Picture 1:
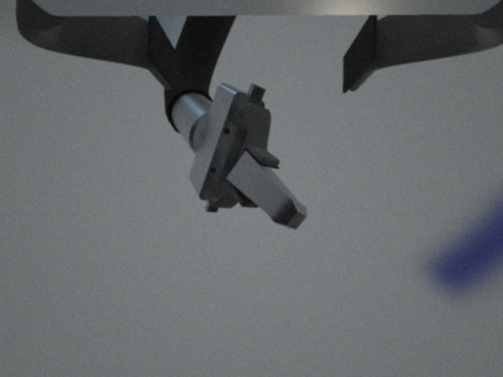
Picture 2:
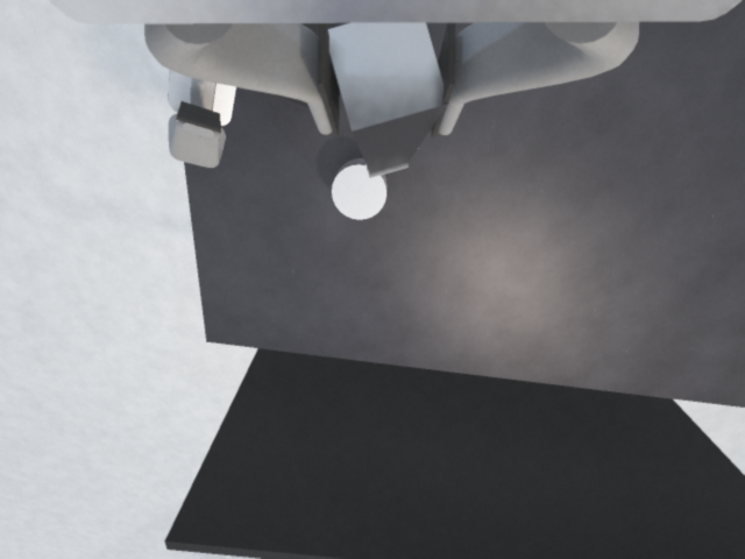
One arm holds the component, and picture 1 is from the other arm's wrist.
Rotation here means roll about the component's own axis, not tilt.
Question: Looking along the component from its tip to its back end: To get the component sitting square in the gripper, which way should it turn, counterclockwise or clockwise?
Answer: Counterclockwise

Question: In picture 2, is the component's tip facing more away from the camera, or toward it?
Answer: Away
